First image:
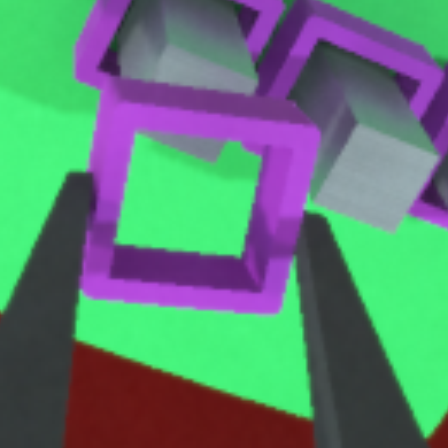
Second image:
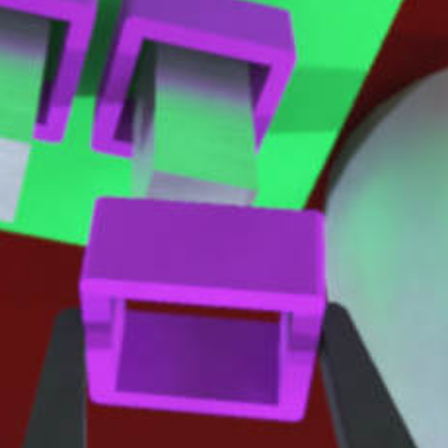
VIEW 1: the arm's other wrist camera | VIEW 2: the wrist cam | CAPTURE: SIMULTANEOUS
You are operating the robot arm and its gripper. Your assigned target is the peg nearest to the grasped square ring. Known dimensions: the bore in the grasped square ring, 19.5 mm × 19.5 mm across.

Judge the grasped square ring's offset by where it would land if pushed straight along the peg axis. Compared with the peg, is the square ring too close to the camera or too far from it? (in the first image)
Too far
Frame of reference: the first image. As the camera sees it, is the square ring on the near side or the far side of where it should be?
the far side
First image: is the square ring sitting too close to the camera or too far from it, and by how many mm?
too far from the camera, 4 mm
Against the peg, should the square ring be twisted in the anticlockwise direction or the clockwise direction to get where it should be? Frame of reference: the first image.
clockwise
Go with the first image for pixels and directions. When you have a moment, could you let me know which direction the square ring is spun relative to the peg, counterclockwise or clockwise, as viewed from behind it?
Counterclockwise
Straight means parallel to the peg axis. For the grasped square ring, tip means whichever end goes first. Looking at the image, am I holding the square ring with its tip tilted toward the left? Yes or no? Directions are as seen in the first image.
Yes
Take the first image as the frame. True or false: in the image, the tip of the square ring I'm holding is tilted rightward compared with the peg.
False
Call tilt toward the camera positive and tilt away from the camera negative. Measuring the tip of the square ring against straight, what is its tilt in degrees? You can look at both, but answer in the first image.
-5°
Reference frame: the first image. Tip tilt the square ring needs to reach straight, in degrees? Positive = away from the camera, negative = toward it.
-5°
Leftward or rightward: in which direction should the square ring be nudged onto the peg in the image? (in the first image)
Rightward
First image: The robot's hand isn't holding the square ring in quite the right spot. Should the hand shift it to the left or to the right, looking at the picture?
It should shift it to the right.
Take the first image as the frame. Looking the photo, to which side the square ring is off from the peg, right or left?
Left
